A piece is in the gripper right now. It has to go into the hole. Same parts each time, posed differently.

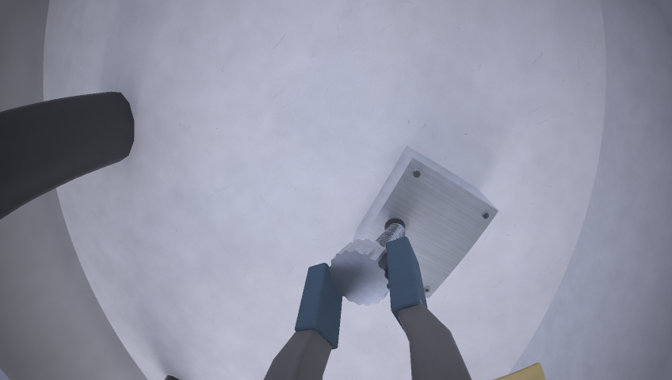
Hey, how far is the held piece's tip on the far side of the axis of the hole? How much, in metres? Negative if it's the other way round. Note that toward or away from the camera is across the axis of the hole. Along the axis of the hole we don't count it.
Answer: 0.0015

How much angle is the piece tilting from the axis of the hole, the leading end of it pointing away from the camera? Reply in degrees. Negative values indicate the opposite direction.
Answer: 5

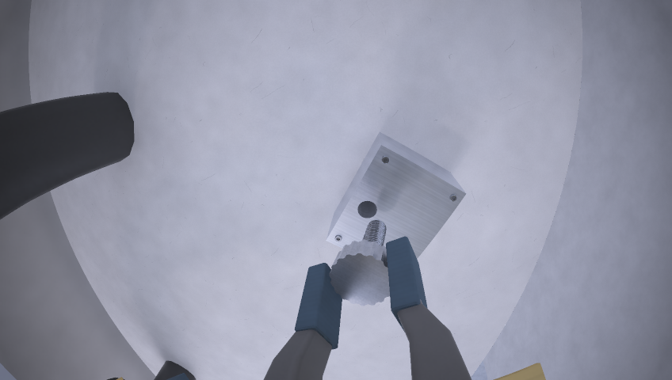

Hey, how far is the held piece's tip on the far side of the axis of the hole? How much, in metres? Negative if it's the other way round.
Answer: 0.0037

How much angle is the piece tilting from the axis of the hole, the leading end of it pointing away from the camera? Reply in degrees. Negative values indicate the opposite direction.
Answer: 5

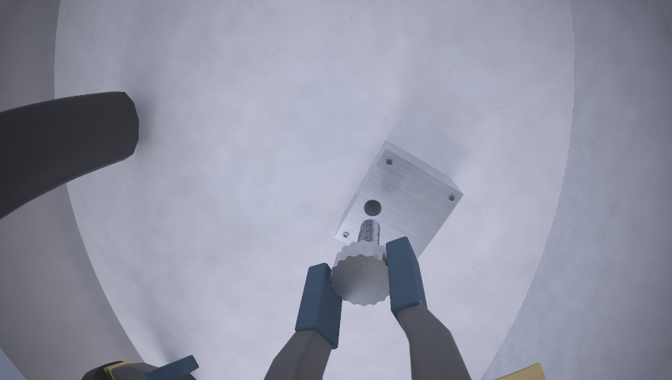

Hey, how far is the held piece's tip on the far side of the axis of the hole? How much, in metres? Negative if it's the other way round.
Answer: 0.0000

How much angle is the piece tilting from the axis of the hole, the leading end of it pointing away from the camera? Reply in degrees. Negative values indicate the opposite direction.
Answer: 0

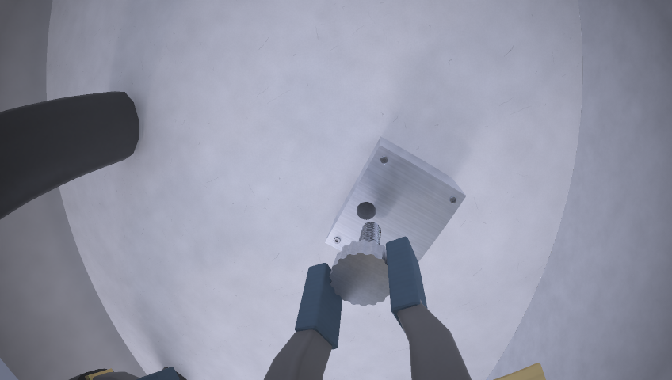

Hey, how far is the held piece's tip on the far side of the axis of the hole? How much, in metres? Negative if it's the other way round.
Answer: 0.0050

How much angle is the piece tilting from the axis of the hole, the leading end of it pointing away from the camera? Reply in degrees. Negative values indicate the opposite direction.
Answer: 2

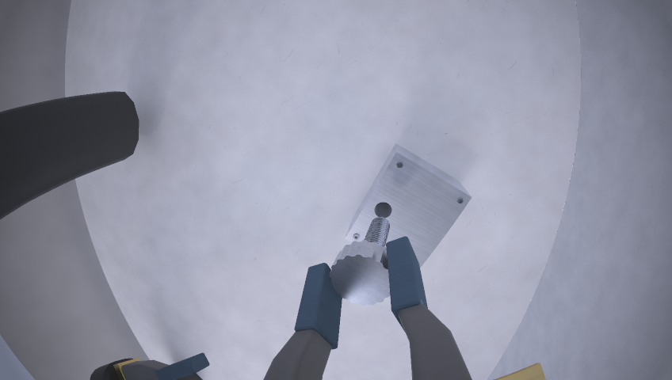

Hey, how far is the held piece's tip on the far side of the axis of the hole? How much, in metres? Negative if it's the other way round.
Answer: -0.0037

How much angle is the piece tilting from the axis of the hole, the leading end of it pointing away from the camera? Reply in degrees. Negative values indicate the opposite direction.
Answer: -3

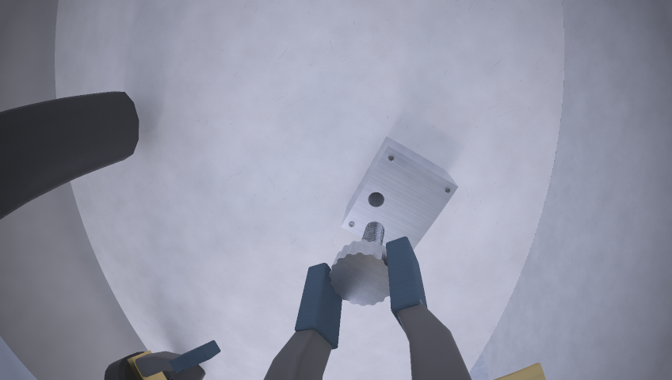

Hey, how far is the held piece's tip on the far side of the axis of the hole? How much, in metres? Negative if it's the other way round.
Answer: -0.0017

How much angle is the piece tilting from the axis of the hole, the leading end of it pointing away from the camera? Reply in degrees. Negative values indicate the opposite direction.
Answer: 5

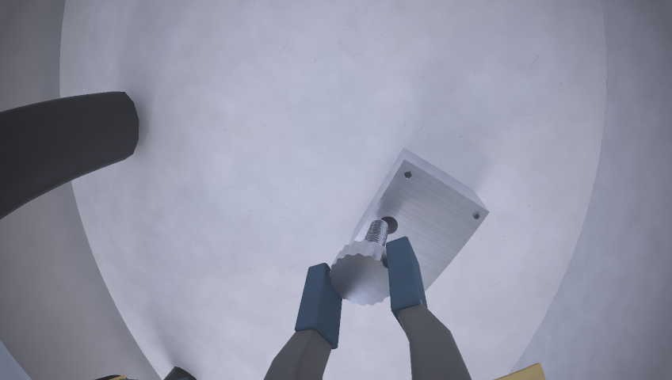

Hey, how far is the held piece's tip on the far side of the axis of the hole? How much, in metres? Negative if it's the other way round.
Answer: -0.0014

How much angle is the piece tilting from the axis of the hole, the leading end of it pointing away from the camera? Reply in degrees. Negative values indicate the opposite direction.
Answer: 0

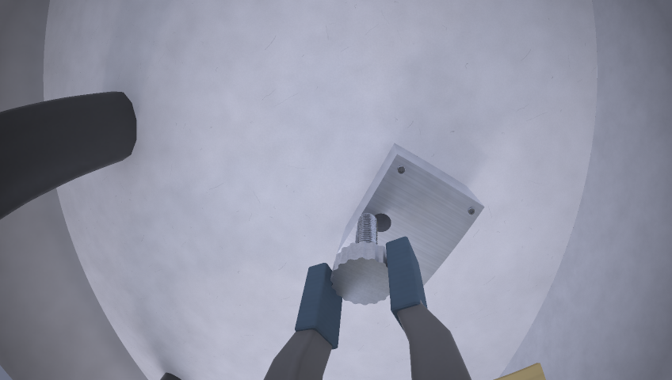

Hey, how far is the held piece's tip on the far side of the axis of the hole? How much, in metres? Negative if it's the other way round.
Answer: -0.0015

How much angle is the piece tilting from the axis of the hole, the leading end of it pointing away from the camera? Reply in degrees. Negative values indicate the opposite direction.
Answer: -5
